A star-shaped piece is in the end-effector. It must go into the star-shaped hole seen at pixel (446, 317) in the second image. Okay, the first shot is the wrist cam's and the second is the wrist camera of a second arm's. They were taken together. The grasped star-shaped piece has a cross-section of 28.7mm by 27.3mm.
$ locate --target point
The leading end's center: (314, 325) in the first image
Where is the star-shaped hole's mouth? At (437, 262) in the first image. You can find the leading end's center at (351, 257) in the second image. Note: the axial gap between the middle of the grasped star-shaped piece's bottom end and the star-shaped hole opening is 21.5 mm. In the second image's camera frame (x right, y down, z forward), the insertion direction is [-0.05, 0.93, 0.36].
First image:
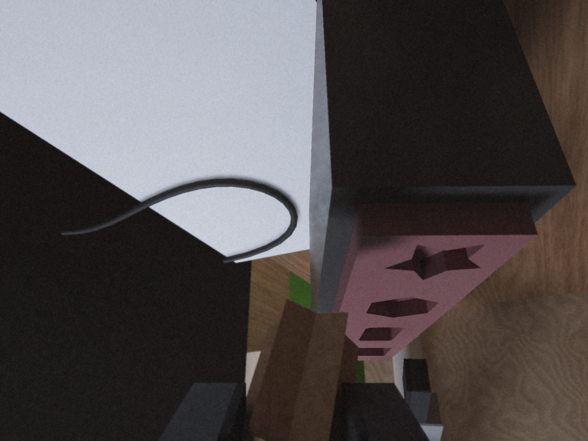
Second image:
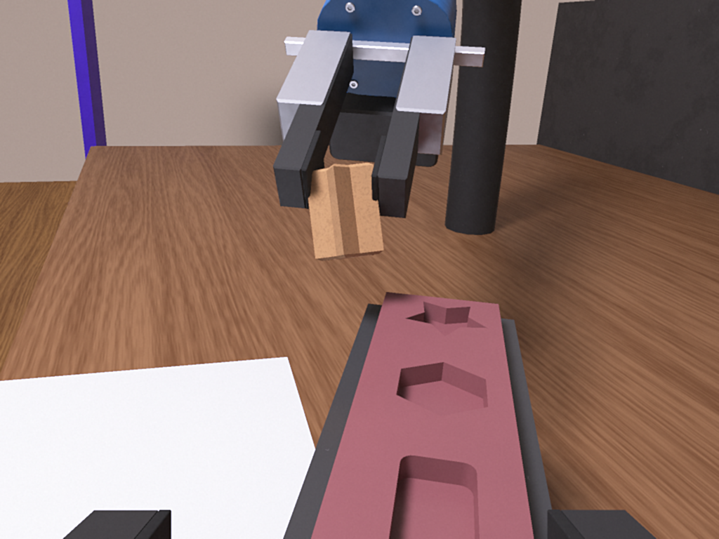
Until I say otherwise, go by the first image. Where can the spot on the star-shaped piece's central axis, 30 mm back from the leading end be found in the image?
(292, 427)

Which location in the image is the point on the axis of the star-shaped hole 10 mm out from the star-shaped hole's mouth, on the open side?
(442, 291)

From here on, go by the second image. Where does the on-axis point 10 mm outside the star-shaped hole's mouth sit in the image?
(448, 295)

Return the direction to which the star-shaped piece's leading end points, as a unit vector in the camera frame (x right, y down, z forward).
[0.12, 0.99, 0.00]

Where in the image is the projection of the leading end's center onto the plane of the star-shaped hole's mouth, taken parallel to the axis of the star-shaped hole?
(349, 304)

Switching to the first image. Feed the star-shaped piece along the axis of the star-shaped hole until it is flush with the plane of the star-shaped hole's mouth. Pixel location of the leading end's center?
(313, 260)

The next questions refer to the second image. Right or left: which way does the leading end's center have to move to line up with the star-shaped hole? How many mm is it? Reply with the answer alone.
Right, 41.1 mm

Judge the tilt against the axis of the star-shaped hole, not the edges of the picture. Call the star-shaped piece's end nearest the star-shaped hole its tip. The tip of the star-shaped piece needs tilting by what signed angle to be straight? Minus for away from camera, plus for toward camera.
-20°

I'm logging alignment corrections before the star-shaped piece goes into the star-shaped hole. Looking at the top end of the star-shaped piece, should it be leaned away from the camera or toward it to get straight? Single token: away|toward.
toward

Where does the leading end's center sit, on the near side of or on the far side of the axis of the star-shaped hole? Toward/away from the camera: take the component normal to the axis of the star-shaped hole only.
Far side

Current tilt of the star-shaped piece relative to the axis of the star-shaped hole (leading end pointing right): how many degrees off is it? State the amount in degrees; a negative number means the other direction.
11

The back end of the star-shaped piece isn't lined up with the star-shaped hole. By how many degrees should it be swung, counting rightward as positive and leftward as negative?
+11°

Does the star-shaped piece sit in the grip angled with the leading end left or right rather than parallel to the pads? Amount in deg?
Right, 13 degrees
